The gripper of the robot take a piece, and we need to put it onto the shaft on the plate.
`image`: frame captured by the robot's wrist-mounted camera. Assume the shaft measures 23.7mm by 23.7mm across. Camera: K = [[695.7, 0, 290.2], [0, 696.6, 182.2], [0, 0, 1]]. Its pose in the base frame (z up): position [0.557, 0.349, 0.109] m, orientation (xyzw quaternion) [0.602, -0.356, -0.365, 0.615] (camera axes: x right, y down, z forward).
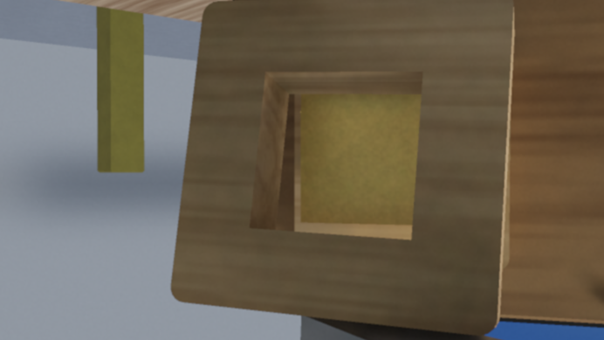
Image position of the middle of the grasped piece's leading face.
x=352, y=166
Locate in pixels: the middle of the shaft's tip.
x=366, y=156
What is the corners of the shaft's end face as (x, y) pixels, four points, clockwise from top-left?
x=300, y=90, x=435, y=85, x=434, y=225, x=300, y=222
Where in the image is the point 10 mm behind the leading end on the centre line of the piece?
x=337, y=154
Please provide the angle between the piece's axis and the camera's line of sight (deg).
17
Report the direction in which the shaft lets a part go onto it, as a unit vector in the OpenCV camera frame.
[0.29, -0.02, 0.96]
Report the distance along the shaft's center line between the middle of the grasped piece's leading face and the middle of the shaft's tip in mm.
Can't tell exactly when looking along the axis: roughly 3 to 16 mm. A side view would help.
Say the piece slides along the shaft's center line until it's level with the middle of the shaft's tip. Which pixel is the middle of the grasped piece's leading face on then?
x=360, y=166
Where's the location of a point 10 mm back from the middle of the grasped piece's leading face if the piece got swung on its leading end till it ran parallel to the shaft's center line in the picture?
x=338, y=166
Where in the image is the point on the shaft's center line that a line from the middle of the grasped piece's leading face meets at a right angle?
x=357, y=155
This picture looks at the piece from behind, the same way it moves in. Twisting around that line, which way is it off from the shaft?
Clockwise.
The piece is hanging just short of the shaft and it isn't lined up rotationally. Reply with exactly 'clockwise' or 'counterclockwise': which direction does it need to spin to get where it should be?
counterclockwise
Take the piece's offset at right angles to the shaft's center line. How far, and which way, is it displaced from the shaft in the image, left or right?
1 mm left
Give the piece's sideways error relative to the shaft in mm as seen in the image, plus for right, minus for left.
-1 mm
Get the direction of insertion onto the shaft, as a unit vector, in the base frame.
[-0.70, -0.71, 0.00]
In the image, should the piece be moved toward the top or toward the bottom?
Top
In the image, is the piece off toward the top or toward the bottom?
Bottom
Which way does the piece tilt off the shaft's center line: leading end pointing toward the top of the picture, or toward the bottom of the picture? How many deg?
11 degrees down
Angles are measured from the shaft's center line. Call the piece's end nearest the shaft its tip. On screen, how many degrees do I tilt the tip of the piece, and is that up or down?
11°, up
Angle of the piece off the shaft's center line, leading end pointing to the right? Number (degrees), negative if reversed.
1
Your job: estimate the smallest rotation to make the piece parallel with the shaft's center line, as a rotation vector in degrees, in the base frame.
[8, -7, -1]
